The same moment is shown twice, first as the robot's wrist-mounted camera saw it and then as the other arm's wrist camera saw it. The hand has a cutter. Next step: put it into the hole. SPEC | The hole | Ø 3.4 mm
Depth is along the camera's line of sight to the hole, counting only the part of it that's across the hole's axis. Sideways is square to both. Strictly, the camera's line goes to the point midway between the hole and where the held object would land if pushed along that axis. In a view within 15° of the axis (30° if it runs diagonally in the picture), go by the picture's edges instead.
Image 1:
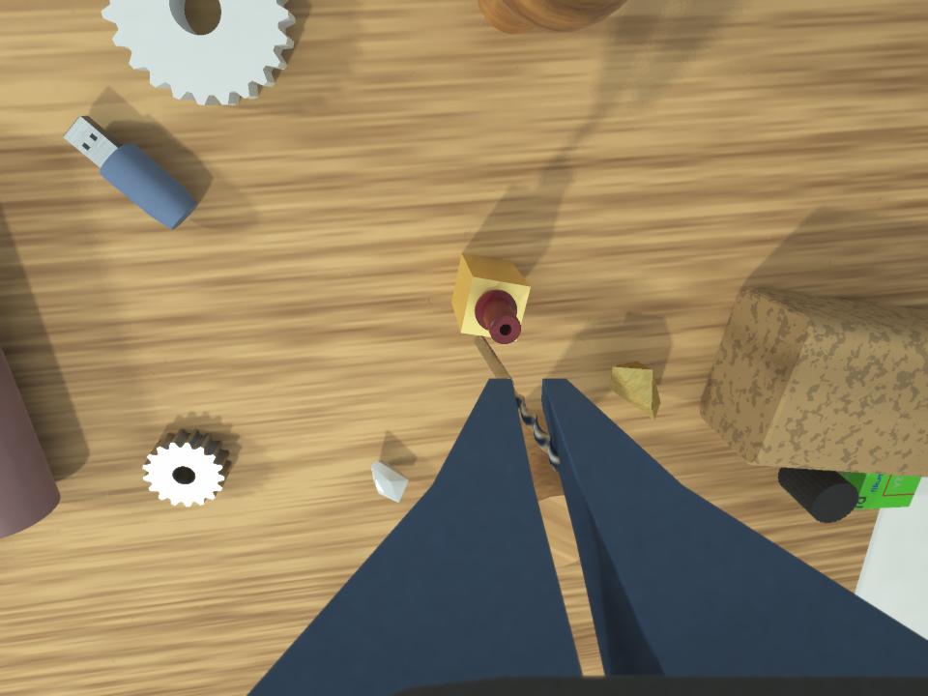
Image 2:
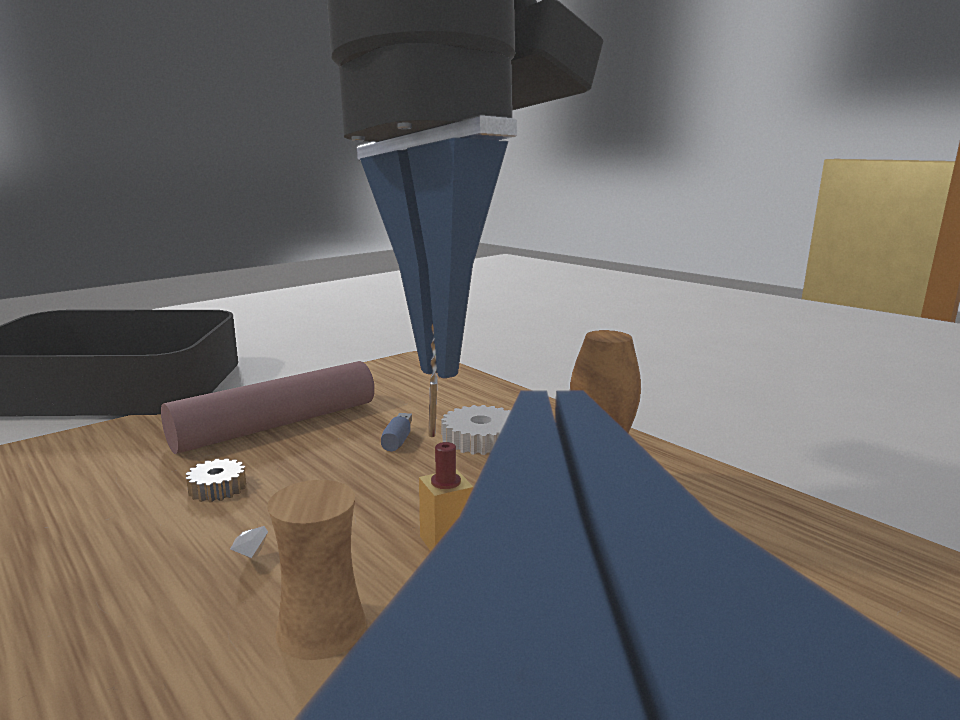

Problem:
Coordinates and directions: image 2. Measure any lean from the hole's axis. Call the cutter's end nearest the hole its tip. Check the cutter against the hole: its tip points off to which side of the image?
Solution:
Left

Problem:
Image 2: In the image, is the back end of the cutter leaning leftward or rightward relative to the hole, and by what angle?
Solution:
Rightward, 2°

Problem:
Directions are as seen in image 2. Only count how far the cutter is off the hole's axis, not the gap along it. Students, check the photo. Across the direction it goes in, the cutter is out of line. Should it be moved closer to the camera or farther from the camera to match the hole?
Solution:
Closer

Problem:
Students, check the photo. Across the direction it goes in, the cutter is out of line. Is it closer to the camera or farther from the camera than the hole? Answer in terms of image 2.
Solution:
Farther

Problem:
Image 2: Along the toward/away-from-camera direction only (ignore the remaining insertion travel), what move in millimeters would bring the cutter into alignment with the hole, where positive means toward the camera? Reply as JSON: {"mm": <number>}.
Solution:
{"mm": 5.4}

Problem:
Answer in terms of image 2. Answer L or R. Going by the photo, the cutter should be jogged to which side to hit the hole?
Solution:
R

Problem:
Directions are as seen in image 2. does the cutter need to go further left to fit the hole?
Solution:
no

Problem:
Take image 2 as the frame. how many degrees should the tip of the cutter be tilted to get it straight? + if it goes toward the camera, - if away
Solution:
+7°

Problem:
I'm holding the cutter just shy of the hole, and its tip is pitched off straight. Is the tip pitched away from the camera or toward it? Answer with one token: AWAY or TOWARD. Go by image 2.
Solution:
AWAY
